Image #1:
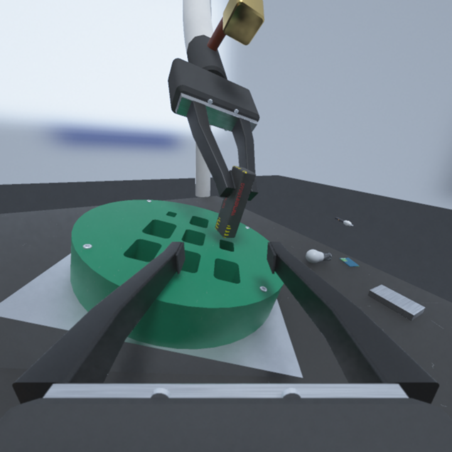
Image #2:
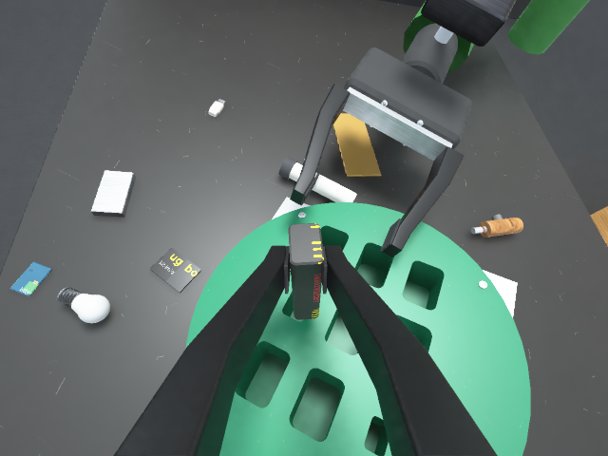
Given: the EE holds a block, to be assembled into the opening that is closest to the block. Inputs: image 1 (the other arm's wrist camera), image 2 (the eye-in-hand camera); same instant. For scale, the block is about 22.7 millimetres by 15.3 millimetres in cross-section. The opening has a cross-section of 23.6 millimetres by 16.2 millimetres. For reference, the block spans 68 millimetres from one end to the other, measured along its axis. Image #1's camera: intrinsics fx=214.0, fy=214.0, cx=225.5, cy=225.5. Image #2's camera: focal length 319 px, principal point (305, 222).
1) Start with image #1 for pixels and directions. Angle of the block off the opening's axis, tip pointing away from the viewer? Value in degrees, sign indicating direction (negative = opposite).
2.9
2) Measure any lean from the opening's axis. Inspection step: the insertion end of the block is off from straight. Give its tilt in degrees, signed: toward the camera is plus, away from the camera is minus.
-2.9°
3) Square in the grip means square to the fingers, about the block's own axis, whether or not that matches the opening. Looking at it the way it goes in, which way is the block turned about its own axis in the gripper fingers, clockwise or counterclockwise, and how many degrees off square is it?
4.2° counterclockwise
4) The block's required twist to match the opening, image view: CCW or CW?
CW
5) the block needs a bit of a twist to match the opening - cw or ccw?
cw
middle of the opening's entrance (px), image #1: (226, 245)
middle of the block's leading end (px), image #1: (224, 232)
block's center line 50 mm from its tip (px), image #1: (238, 188)
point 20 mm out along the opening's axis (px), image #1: (232, 228)
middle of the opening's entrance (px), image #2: (299, 302)
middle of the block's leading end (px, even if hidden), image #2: (305, 302)
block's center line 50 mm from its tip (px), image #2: (305, 262)
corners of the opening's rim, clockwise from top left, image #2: (296, 282), (317, 292), (302, 323), (280, 312)
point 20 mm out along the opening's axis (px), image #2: (298, 290)
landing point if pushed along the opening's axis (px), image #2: (305, 309)
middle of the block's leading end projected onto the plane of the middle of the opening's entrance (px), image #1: (221, 243)
